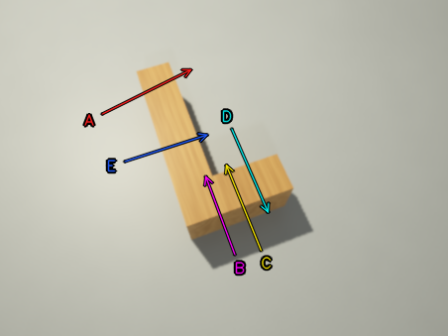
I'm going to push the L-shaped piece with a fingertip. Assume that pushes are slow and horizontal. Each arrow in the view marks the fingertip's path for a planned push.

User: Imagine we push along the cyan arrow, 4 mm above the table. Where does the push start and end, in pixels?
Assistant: From (231, 128) to (268, 212)

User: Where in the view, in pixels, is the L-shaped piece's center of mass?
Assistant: (197, 158)

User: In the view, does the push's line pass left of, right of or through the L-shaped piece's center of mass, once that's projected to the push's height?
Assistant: Right of it

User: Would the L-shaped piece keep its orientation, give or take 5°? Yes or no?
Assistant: No
